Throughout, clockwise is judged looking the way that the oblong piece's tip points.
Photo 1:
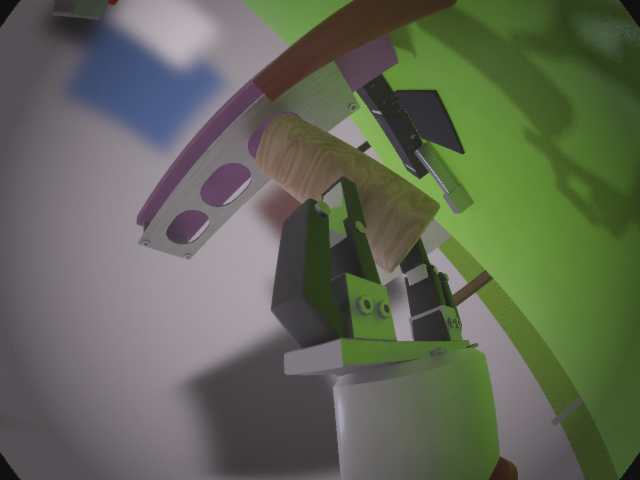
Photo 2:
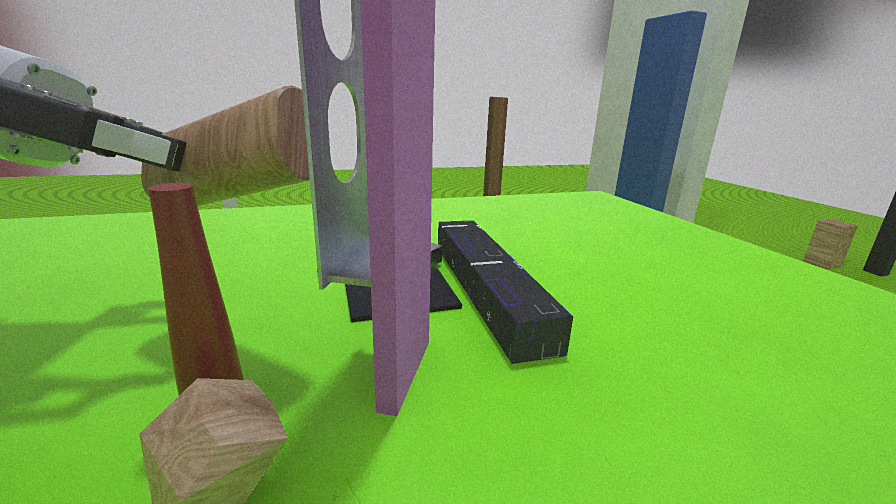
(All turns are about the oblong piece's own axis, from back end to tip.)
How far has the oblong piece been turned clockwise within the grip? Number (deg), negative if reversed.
-16
